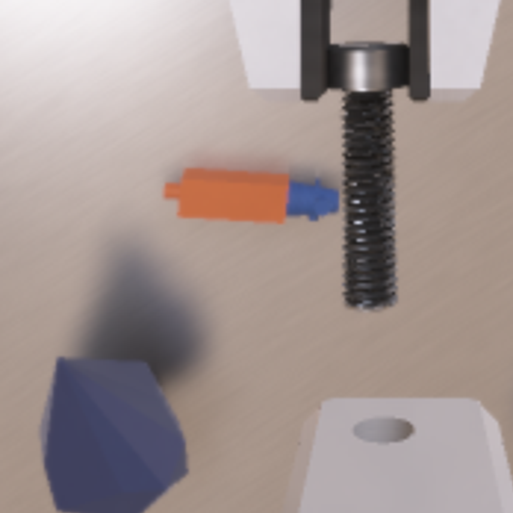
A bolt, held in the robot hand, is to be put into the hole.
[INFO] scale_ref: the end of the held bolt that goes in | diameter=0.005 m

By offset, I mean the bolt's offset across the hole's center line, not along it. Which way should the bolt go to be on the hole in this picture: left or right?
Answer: right
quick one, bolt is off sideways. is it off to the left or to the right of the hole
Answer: to the left
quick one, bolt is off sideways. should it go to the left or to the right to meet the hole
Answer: to the right
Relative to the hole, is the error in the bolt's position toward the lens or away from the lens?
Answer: Toward the lens
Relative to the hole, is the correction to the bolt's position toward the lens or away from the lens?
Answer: Away from the lens
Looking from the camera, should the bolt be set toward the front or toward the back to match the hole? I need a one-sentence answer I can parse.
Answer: It should be set toward the back.
